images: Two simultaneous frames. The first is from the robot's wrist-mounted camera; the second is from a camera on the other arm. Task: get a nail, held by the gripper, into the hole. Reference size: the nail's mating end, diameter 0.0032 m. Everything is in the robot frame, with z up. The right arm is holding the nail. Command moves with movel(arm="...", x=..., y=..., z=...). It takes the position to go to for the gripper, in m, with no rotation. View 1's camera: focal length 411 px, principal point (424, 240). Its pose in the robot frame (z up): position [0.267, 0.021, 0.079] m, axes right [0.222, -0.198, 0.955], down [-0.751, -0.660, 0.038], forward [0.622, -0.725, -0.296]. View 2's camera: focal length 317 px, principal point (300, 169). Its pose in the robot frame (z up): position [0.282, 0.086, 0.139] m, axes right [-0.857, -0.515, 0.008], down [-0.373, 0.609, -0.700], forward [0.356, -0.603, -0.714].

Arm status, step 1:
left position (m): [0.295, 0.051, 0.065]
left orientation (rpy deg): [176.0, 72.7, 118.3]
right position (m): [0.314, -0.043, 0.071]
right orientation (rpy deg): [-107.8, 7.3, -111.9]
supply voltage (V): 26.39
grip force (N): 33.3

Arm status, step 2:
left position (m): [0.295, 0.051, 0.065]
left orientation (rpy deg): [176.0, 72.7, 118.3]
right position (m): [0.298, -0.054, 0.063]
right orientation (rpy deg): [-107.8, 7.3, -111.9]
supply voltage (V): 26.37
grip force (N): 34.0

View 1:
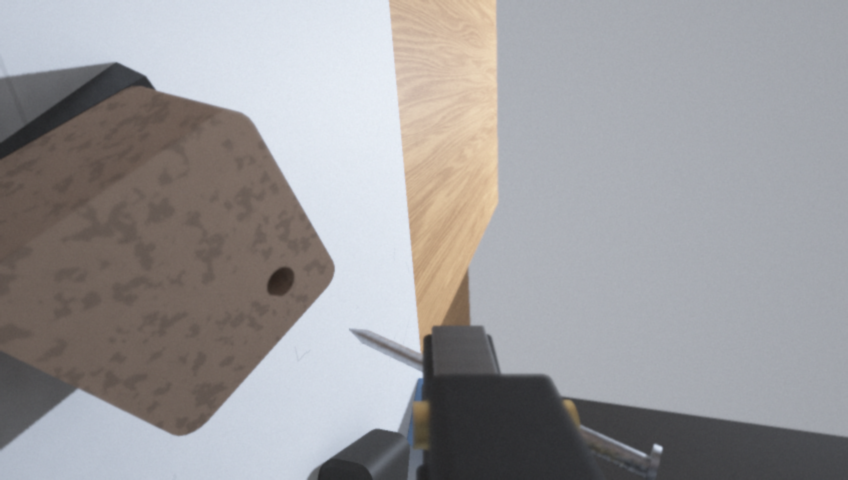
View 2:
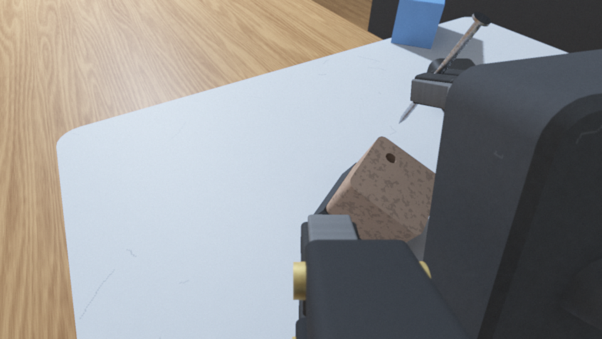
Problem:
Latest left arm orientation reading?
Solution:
[176.0, 72.7, 118.3]
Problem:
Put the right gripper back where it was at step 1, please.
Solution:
movel(arm="right", x=0.314, y=-0.043, z=0.071)
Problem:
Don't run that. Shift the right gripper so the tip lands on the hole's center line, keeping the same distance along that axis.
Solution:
movel(arm="right", x=0.293, y=-0.029, z=0.061)
